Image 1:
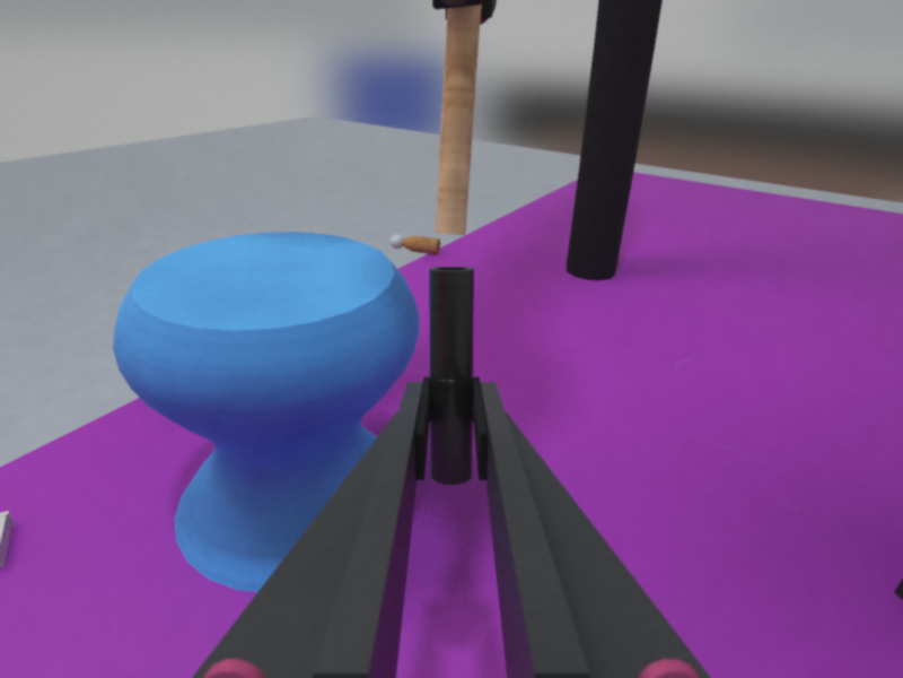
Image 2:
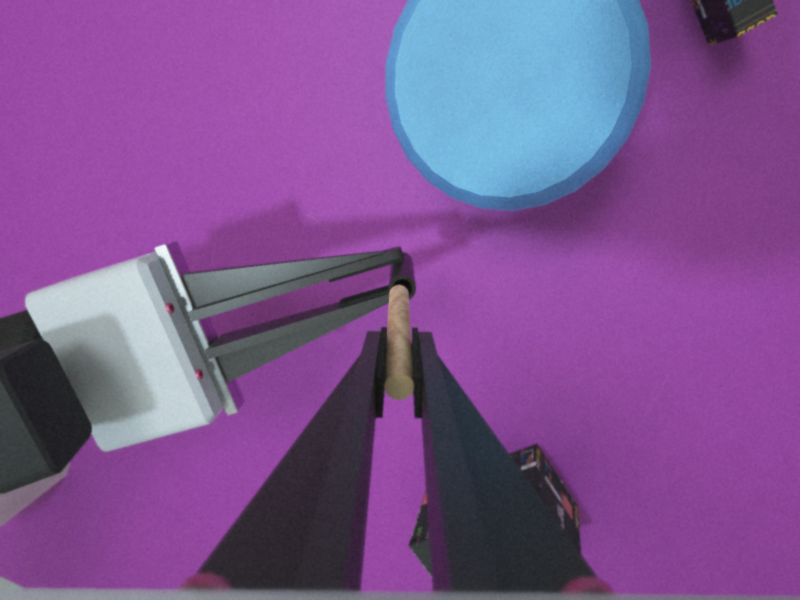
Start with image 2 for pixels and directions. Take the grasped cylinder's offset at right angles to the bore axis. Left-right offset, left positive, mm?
1.3 mm
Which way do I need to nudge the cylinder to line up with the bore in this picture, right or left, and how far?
Right, 1.3 mm
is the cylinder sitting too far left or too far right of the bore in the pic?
too far left
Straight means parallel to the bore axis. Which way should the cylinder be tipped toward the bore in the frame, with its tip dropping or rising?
dropping
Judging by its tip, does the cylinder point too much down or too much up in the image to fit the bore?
up
